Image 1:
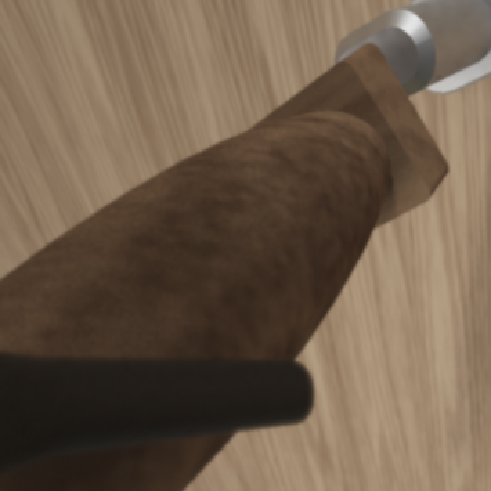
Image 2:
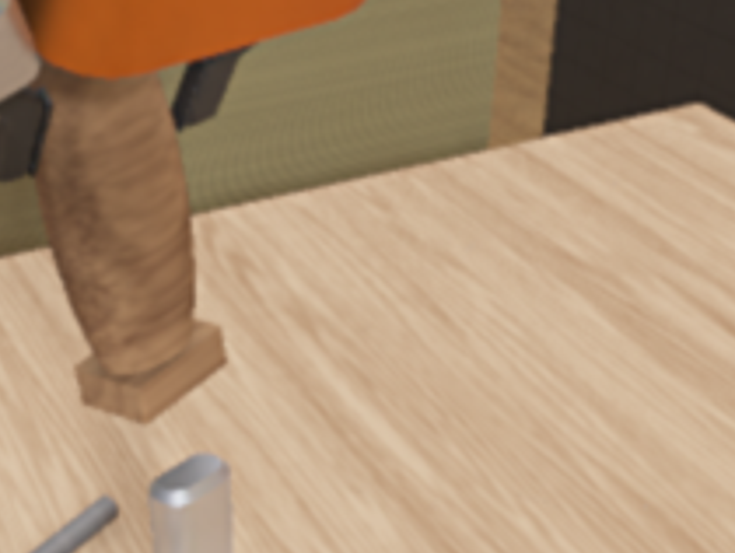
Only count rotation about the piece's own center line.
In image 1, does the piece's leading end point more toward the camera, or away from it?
away
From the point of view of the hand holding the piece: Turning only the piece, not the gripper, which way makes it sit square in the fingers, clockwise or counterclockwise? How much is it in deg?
17° clockwise
